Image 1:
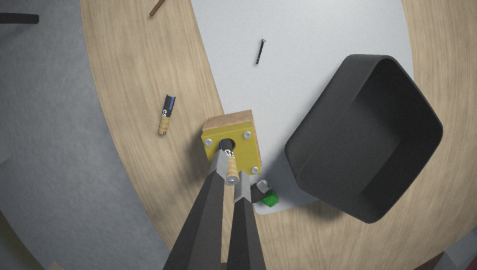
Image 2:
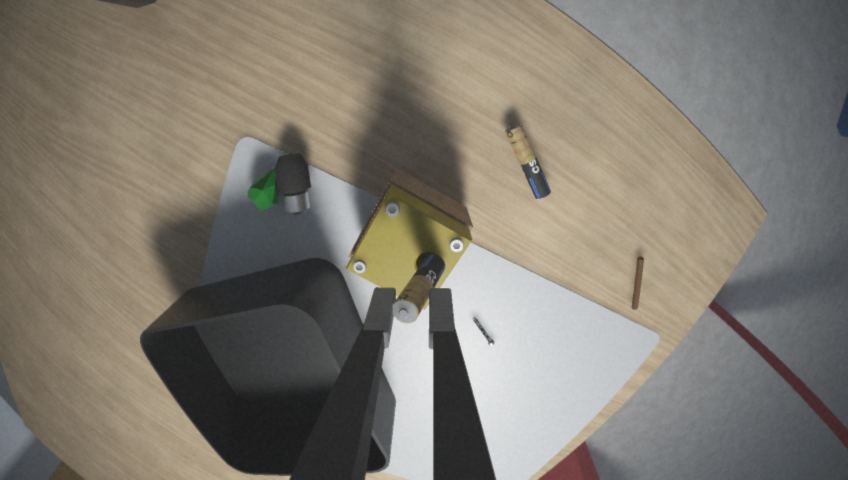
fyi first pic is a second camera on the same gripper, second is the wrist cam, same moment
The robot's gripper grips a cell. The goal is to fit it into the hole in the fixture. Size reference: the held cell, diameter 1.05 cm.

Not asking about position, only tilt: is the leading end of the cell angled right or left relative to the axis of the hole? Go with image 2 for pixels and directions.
Right
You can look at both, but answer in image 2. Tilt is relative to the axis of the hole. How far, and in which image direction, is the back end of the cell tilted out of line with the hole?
15° to the left
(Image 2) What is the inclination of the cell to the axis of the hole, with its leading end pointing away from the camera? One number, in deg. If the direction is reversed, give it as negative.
0
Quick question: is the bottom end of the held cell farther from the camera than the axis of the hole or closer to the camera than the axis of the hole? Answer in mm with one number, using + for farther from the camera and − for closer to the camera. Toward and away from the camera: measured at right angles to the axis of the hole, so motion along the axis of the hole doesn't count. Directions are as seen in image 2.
0
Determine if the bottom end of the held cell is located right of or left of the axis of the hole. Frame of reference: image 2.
Right
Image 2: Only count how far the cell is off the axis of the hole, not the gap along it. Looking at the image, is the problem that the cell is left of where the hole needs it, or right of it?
It's right of it.
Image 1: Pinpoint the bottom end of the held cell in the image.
[224, 143]
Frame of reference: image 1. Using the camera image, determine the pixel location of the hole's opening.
[227, 145]
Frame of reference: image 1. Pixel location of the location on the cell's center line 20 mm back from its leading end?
[227, 158]
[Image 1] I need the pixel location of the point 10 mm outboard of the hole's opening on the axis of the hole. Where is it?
[227, 150]
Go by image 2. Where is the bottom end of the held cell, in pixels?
[434, 264]
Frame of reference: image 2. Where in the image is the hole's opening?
[427, 263]
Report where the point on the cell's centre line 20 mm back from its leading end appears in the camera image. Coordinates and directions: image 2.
[422, 283]
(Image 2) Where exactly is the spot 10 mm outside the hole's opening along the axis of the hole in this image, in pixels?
[427, 273]
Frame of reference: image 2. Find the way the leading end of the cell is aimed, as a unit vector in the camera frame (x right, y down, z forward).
[0.27, -0.31, 0.91]
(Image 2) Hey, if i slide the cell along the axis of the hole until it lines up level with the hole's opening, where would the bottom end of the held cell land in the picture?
[434, 263]
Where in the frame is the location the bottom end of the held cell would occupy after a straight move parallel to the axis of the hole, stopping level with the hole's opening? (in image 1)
[225, 143]
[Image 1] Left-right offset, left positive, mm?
3 mm
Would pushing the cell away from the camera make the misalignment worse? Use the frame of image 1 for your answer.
No
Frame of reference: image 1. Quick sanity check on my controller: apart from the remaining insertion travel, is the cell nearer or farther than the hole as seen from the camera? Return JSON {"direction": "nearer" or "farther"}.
{"direction": "nearer"}
